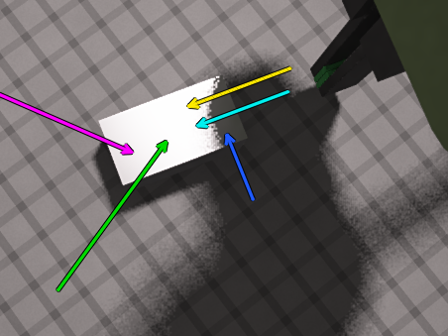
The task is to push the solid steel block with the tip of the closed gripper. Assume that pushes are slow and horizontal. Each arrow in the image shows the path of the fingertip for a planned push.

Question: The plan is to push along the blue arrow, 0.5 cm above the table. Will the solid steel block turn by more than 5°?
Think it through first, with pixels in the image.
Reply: The push goes from (252, 199) to (227, 135).
In the image, it goes mostly up.
The center of mass is at (172, 136).
The push's line passes right of the center of mass.
Pushing up, right of the center of mass, turns it counterclockwise.
Answer: Yes.
